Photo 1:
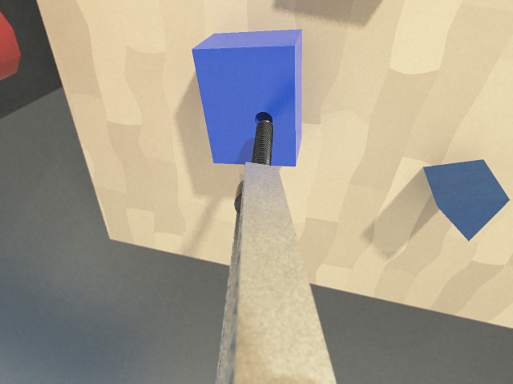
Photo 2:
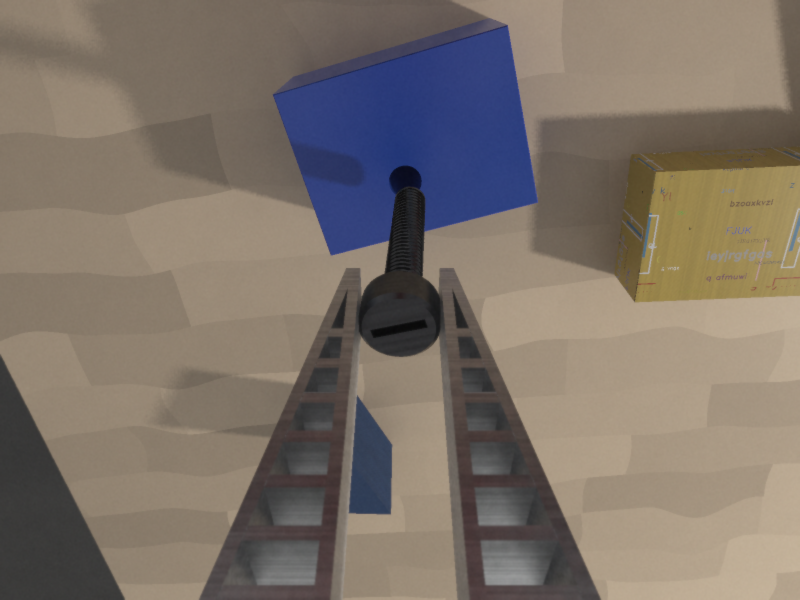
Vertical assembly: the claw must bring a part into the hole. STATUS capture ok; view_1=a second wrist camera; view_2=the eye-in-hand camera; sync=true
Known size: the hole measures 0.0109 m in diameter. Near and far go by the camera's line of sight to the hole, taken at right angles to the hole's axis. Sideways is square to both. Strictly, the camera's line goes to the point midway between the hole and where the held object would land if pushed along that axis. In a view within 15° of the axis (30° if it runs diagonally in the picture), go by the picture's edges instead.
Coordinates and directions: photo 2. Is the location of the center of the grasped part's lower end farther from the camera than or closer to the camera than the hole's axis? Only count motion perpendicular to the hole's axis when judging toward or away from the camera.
Farther
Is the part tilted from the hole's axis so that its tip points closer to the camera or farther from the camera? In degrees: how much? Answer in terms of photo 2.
8° closer
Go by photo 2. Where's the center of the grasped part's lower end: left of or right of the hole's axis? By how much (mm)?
1 mm right
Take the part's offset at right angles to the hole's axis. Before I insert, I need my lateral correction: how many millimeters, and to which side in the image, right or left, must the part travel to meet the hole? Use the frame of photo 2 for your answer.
1 mm, left
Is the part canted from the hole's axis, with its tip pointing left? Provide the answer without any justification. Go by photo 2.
No
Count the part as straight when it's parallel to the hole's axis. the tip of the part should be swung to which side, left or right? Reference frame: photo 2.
left
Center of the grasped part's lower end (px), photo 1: [265, 127]
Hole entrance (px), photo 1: [263, 120]
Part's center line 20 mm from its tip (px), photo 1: [262, 147]
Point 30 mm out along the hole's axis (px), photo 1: [252, 145]
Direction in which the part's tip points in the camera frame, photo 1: [0.08, -0.68, 0.73]
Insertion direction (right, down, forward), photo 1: [0.20, -0.60, 0.77]
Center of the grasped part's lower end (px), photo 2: [410, 199]
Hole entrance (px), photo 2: [405, 181]
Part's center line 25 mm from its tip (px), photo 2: [406, 240]
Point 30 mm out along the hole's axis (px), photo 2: [406, 213]
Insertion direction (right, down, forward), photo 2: [0.00, -0.47, 0.88]
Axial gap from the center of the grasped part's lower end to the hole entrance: 11 mm
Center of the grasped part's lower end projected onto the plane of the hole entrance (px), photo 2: [409, 189]
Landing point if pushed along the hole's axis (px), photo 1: [268, 119]
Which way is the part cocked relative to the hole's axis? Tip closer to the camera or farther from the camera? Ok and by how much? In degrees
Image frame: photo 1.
2° closer
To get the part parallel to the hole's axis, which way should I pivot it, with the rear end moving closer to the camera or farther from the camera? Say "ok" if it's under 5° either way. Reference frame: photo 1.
ok
